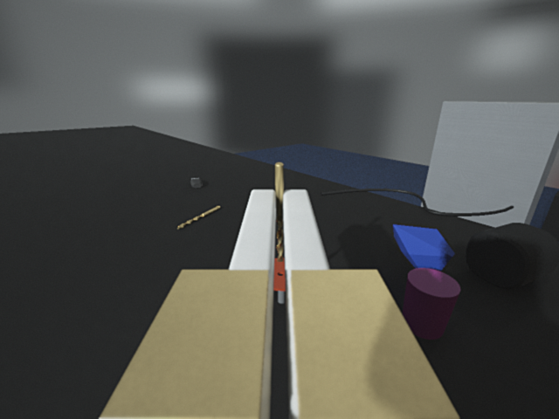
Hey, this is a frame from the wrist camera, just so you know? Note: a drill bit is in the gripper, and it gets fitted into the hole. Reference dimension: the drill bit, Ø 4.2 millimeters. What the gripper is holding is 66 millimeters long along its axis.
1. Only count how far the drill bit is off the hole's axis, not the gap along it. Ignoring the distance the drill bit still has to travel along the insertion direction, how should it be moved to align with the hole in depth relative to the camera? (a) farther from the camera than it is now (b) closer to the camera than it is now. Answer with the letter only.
a

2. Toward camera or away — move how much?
11 mm away from the camera.

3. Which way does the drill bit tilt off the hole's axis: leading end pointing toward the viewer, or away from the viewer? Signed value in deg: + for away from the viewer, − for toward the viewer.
10

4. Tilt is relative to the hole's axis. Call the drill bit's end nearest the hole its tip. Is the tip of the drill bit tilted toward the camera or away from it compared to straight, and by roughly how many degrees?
Away from the camera, 10°

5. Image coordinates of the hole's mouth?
[280, 273]

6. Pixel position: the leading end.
[280, 260]

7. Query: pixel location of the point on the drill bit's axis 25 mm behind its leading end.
[279, 228]

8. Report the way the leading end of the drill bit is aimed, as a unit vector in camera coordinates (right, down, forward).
[0.01, 0.84, 0.54]

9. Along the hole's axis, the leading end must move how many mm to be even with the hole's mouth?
18 mm

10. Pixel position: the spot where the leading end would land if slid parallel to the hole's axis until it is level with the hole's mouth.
[280, 283]
